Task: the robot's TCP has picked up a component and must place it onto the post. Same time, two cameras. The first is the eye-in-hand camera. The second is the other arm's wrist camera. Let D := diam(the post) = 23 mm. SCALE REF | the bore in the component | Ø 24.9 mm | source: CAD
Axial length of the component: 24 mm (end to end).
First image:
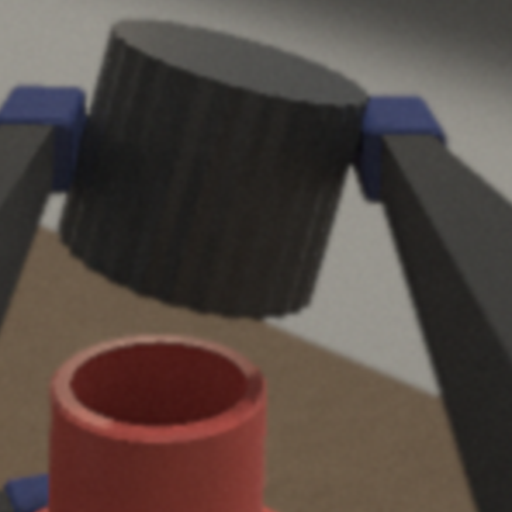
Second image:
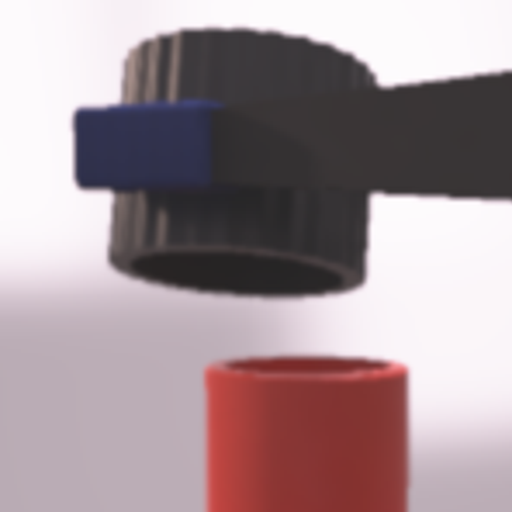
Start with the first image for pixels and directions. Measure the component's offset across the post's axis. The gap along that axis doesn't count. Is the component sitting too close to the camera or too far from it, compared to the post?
Too far

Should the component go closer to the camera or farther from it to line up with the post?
Closer

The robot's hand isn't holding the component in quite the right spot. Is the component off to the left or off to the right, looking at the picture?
It's off to the right.

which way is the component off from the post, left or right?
right

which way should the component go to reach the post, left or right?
left

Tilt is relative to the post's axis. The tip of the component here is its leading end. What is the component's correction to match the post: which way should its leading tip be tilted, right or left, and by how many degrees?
Right, 14 degrees

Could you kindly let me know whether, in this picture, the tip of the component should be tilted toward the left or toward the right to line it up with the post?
The tip should be tilted toward the right.
